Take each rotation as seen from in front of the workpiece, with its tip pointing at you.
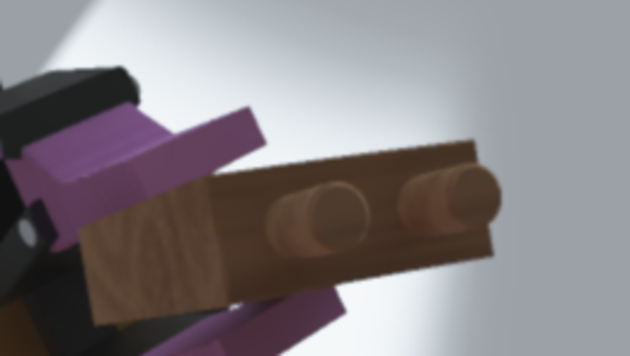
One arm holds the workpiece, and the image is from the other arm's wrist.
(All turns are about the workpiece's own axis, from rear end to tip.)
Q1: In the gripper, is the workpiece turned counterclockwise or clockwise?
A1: Clockwise

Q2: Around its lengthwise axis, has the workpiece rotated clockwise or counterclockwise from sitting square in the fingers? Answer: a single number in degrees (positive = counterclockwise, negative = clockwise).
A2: -16
